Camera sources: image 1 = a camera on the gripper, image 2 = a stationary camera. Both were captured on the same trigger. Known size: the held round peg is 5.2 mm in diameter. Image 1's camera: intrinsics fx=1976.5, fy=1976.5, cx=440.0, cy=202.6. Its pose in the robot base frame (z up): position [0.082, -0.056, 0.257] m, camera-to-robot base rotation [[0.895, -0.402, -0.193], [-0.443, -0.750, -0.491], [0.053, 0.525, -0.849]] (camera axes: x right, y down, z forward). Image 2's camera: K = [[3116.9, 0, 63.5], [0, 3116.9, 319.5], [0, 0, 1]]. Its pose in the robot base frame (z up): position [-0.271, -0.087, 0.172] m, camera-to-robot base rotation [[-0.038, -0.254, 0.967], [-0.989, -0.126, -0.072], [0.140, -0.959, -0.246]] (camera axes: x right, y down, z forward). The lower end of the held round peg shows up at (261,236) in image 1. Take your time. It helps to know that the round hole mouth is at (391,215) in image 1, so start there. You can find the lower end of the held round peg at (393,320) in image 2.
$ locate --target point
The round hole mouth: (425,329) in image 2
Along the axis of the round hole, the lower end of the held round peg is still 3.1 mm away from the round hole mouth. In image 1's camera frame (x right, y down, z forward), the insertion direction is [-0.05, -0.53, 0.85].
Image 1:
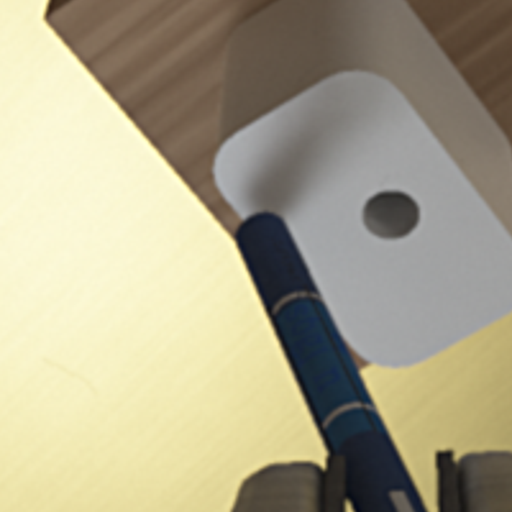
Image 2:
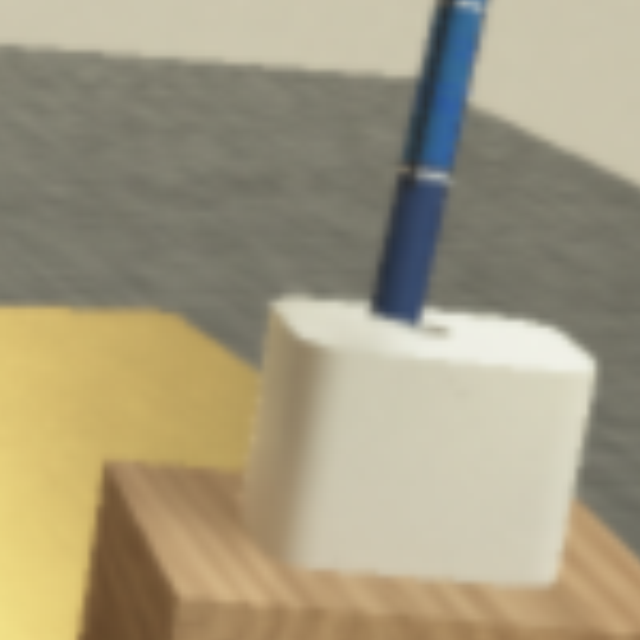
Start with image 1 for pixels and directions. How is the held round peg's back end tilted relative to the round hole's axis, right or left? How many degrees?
right, 15 degrees
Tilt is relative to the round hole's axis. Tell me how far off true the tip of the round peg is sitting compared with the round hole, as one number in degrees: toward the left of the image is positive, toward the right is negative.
15°
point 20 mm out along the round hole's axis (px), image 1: (398,336)
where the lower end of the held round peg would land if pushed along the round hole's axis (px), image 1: (262,218)
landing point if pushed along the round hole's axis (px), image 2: (388,350)
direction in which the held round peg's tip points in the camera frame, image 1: [-0.30, -0.47, 0.83]
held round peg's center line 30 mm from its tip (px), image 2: (455,28)
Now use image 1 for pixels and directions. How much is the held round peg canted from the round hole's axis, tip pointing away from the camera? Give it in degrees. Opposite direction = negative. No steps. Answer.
+2
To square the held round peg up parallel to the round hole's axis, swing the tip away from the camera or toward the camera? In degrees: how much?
toward, 2 degrees
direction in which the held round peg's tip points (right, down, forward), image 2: [-0.21, 0.98, 0.00]
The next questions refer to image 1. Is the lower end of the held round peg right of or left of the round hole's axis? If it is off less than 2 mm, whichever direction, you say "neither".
left
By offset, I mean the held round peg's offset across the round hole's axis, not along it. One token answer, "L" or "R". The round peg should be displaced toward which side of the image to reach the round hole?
R
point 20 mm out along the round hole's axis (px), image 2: (458,142)
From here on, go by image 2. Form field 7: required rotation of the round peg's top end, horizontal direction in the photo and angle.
Left, 2°
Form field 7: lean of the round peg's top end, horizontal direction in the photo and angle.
Right, 2°
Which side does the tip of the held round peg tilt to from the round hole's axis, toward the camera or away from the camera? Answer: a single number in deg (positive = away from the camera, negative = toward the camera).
-15
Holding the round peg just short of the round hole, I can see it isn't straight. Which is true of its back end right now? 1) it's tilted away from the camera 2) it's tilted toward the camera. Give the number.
1
